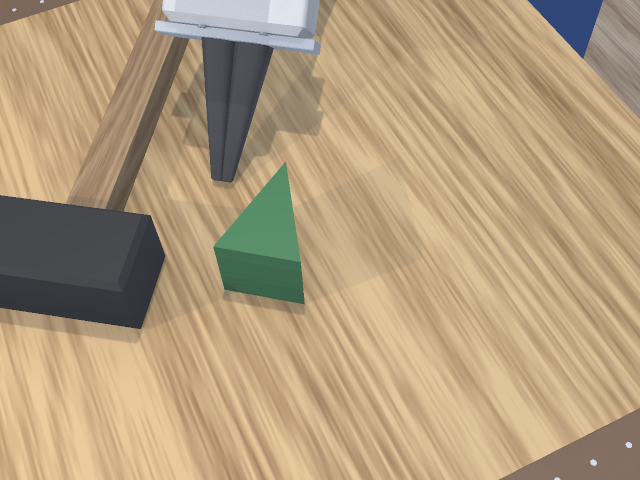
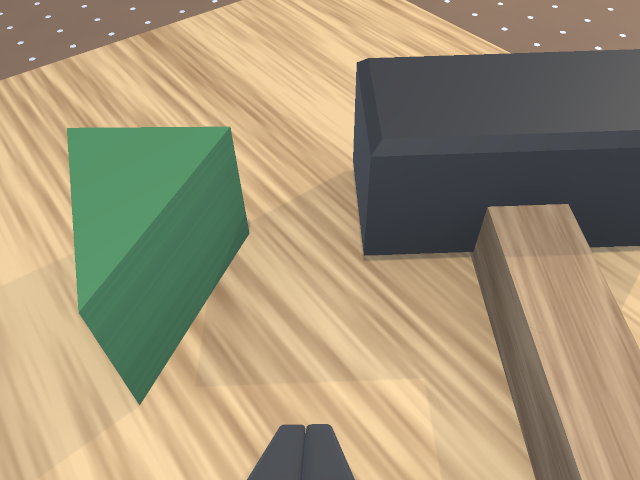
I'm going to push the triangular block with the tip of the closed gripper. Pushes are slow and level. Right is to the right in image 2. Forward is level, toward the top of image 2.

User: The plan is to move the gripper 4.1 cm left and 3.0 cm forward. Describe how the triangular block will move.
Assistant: It slides, and turns clockwise by about 20° (seen from above).

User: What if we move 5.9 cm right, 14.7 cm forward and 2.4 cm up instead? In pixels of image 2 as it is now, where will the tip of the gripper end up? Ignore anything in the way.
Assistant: [465, 21]

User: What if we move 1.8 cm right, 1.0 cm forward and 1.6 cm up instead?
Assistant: [386, 357]
